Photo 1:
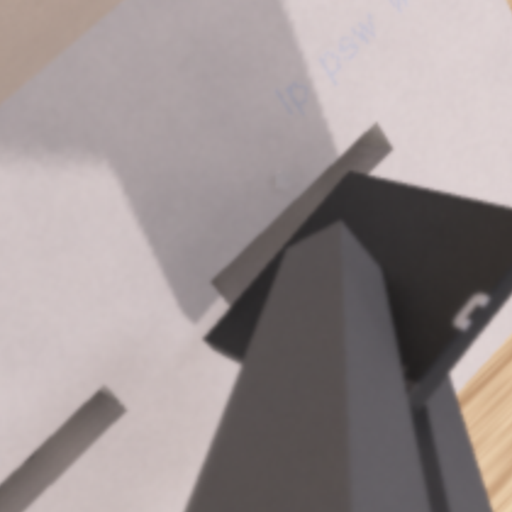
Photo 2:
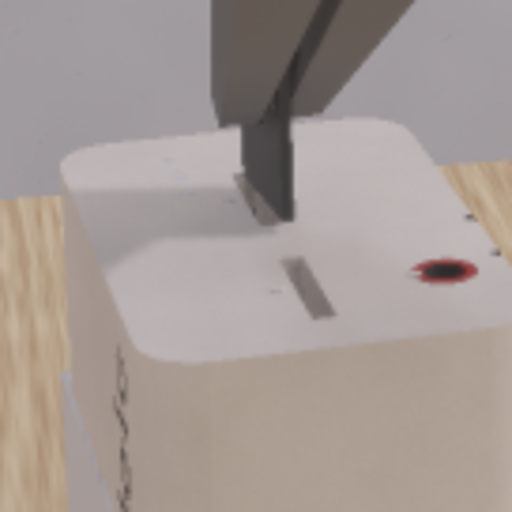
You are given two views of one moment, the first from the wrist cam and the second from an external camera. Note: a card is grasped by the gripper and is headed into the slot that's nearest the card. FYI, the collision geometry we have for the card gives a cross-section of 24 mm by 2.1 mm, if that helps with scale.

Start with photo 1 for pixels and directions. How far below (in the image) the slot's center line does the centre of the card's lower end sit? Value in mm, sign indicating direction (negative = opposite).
5.4
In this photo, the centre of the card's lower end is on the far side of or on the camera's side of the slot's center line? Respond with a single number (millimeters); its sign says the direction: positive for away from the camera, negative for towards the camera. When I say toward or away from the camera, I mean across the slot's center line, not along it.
-2.4
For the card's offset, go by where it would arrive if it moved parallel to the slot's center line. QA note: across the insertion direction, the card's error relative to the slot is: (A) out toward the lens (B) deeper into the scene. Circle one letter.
A
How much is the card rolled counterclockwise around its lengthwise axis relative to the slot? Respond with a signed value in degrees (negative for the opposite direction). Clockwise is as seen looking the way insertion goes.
5
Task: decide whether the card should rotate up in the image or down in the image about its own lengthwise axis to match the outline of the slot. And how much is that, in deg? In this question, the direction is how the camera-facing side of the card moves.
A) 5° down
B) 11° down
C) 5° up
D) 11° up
C
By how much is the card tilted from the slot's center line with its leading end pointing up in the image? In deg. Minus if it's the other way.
0
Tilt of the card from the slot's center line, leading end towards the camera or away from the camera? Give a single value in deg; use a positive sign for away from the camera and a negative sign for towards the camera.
0
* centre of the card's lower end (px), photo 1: [282, 258]
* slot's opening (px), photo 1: [305, 213]
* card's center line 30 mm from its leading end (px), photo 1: [460, 323]
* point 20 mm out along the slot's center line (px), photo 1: [416, 245]
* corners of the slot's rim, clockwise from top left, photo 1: [210, 281], [376, 121], [393, 149], [231, 308]
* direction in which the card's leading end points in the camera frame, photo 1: [-0.56, -0.22, 0.80]
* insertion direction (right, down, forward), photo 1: [-0.56, -0.22, 0.80]
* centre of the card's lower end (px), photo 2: [268, 198]
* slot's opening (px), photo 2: [256, 198]
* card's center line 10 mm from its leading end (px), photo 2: [266, 141]
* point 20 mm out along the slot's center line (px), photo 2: [252, 85]
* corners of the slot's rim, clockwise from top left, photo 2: [230, 174], [253, 172], [284, 224], [260, 226]
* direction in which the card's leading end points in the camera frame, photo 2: [0.01, 0.97, 0.25]
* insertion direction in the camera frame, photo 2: [0.01, 0.97, 0.25]
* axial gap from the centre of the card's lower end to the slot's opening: 2.1 mm
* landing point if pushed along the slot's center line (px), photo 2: [268, 210]
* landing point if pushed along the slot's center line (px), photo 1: [272, 255]
